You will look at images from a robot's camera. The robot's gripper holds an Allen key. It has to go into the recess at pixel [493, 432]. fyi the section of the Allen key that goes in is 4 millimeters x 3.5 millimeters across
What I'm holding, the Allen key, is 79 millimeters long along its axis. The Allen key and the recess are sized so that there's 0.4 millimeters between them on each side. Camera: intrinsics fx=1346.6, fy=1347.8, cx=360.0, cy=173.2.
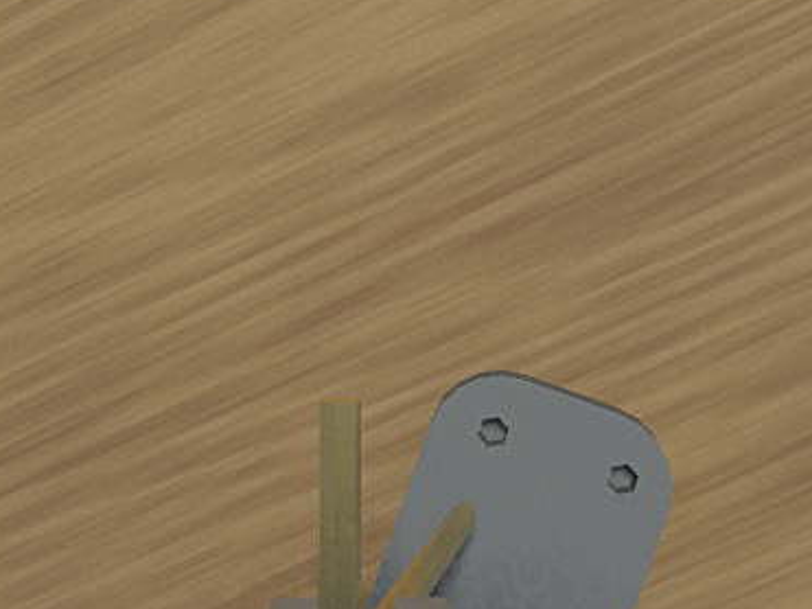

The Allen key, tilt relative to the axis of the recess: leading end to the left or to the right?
Right
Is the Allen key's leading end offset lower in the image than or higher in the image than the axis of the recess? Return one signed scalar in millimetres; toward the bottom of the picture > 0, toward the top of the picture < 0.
10.4
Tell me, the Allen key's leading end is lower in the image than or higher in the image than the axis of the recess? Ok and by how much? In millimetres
Lower, 10.4 mm
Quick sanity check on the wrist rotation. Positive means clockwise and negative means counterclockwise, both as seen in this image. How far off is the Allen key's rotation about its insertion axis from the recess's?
-19°
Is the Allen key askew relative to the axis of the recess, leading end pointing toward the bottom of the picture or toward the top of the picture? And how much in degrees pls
Down, 1 deg
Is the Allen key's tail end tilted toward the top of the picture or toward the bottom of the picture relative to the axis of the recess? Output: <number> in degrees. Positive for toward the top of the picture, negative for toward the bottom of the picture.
1
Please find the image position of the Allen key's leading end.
(465, 514)
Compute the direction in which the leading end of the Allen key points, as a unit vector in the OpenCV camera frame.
[0.23, 0.03, 0.97]
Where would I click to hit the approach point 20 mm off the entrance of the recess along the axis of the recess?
(491, 456)
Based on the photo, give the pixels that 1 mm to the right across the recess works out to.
6.5
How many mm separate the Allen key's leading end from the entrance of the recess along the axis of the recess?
Can't tell exactly when looking along the axis: roughly 0 to 21 mm. A side view would help.
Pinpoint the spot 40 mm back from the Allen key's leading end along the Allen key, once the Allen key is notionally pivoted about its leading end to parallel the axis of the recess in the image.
(453, 594)
